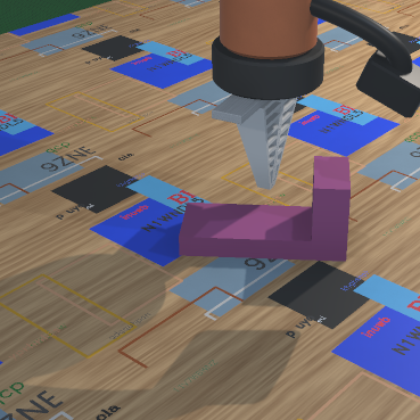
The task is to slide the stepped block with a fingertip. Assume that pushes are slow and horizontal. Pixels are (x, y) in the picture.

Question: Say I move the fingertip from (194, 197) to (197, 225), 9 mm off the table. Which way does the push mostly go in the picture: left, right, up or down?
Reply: down

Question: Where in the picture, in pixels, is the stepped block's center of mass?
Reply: (288, 219)

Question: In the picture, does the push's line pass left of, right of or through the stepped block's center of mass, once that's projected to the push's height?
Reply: Left of it

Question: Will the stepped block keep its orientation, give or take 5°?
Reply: No.
